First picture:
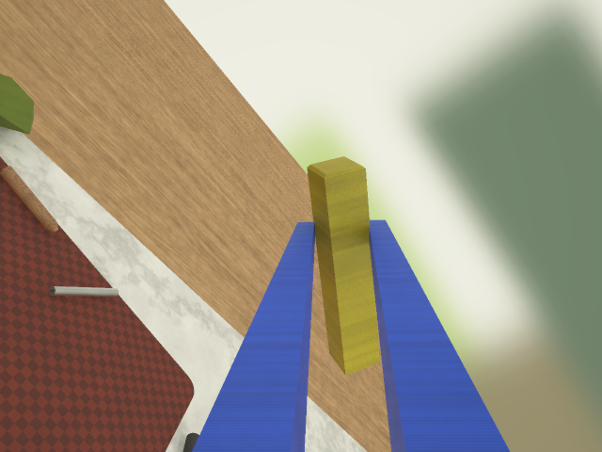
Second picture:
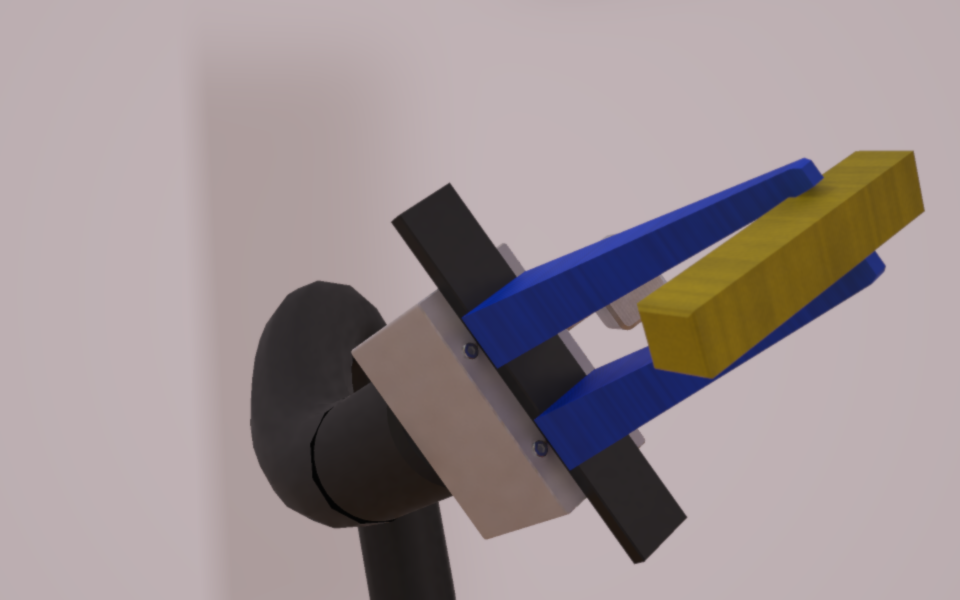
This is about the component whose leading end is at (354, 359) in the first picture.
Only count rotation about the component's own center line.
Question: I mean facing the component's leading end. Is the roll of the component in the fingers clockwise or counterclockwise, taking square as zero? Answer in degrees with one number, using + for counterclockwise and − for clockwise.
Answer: -25

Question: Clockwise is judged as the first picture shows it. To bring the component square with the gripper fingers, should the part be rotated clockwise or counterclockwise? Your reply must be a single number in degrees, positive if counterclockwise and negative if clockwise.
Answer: -25

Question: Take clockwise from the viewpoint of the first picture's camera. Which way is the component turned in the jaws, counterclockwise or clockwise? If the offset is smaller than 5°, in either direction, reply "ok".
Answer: counterclockwise
